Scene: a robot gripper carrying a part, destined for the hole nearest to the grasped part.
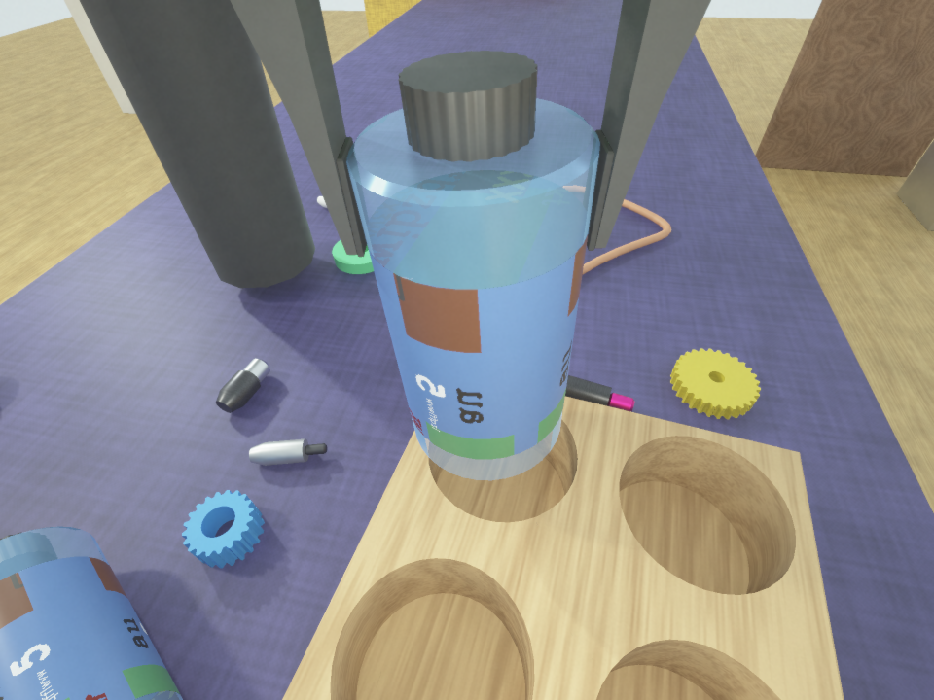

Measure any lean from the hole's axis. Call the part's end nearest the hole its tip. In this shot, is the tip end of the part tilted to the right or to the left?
It's tilted to the right.
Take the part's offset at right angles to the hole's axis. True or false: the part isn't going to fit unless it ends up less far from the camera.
False
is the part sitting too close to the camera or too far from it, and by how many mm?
too close to the camera, 2 mm
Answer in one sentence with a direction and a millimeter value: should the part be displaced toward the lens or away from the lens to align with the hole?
It should be displaced 2 mm away from the lens.
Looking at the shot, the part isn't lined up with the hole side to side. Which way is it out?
Left
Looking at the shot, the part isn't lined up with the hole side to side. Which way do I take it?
Right
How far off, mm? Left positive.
6 mm
